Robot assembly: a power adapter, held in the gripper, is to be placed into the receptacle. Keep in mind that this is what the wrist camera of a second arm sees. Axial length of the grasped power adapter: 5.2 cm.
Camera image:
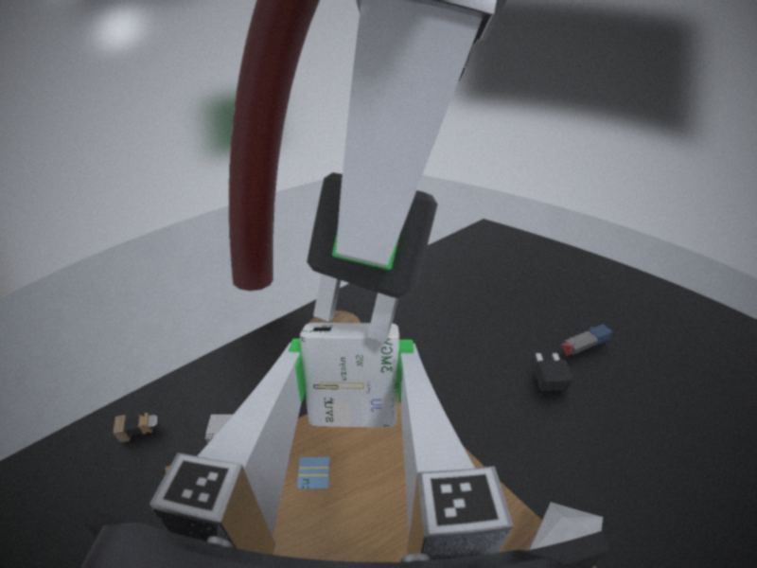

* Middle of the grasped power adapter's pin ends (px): (349, 328)
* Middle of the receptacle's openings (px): (350, 329)
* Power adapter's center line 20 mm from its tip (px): (361, 275)
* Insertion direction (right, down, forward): [0.00, 0.97, 0.24]
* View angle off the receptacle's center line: 69°
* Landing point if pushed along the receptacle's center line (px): (349, 336)
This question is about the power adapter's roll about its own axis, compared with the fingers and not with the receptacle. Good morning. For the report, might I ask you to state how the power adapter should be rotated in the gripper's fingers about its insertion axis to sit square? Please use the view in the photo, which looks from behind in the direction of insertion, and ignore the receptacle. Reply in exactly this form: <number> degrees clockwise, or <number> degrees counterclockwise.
17 degrees counterclockwise
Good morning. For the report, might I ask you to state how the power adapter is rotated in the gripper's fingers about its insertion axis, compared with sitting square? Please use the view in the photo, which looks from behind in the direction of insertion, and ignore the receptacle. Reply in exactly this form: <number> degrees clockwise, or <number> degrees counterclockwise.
17 degrees clockwise
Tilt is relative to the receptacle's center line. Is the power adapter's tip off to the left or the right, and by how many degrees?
The left, 13°
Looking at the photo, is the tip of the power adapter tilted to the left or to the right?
To the left.
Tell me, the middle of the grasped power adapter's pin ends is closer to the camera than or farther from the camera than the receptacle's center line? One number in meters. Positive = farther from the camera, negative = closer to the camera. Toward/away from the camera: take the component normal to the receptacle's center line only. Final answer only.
-0.0072
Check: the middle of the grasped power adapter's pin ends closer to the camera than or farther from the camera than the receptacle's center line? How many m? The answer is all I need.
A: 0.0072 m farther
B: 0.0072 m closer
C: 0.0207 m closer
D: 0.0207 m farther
B
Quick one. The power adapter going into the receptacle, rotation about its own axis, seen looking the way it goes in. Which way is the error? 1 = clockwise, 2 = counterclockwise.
1
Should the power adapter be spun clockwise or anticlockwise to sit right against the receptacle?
anticlockwise
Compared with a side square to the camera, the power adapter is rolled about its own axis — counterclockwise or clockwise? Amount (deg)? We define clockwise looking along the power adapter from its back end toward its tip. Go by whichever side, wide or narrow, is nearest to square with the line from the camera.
Clockwise, 21°
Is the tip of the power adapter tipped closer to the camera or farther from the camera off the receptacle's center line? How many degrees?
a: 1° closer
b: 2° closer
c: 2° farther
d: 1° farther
c
